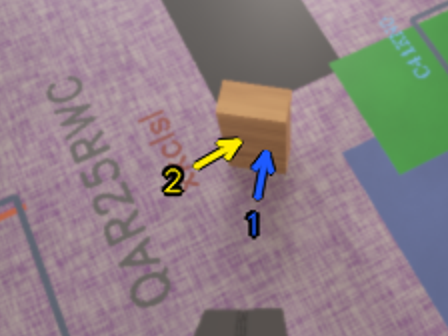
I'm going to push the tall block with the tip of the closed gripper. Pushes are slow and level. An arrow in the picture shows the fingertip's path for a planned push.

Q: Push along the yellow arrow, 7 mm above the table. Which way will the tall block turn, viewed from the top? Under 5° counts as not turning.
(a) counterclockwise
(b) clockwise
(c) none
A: b
